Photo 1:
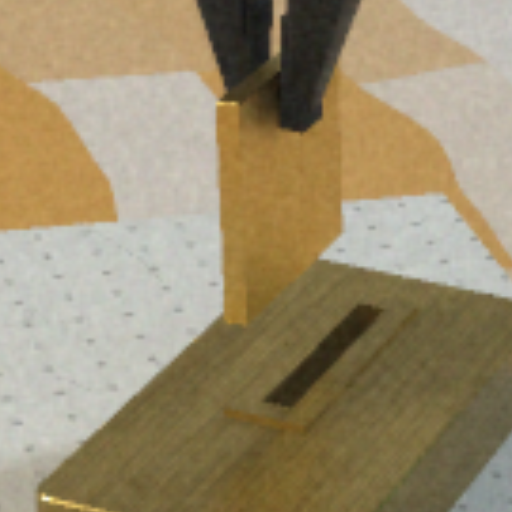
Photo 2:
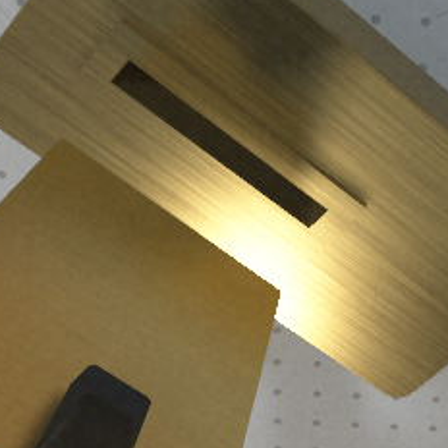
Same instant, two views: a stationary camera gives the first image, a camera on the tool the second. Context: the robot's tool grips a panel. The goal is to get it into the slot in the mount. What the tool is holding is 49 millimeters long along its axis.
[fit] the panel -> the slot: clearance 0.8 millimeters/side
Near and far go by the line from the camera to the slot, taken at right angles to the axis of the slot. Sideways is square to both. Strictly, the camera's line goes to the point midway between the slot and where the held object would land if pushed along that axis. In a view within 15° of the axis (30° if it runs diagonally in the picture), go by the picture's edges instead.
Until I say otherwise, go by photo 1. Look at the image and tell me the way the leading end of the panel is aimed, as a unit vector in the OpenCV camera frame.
[-0.03, 0.90, 0.43]

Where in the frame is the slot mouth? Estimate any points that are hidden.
(326, 353)

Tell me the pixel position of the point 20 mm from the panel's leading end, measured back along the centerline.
(282, 191)

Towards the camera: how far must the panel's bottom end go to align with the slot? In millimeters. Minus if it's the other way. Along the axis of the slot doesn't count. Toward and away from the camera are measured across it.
4.2

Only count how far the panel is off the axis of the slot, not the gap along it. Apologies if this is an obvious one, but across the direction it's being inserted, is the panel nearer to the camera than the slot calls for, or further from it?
further

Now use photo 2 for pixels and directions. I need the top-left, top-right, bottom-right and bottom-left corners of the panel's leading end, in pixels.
(62, 136), (281, 290), (266, 303), (48, 153)

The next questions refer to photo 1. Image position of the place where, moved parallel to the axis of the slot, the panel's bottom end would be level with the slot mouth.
(283, 343)

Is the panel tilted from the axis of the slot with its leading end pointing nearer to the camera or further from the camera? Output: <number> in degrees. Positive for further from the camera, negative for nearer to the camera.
-1.2

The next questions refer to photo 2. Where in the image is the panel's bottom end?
(169, 224)

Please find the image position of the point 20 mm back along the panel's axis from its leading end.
(126, 306)

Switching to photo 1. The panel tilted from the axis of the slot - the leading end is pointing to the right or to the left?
Right

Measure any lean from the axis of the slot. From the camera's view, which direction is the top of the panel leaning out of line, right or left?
Left

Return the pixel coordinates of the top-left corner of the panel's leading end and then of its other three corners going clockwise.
(224, 322), (321, 231), (342, 234), (247, 326)

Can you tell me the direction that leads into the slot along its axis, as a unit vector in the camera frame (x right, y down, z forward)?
[-0.08, 0.89, 0.44]

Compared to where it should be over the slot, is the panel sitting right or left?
left

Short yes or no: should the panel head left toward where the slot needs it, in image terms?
No

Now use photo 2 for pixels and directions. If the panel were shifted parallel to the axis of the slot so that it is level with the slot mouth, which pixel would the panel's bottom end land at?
(193, 177)

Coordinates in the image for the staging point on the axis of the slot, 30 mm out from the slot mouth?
(180, 240)

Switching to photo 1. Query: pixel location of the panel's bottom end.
(285, 277)

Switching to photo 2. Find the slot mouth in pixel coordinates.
(223, 148)

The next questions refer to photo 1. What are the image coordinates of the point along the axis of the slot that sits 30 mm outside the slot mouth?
(330, 228)
